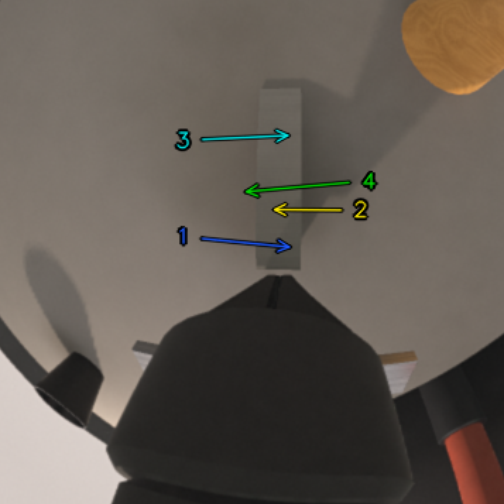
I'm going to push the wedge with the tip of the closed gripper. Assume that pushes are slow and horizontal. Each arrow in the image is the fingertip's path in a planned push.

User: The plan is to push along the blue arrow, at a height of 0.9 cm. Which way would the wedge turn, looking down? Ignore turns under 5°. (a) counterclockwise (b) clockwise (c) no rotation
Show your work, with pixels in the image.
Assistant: The push goes from (201, 238) to (289, 246).
In the image, it goes mostly right.
The center of mass is at (280, 194).
The push's line passes below the center of mass.
Pushing right, below the center of mass, turns it counterclockwise.
Answer: a
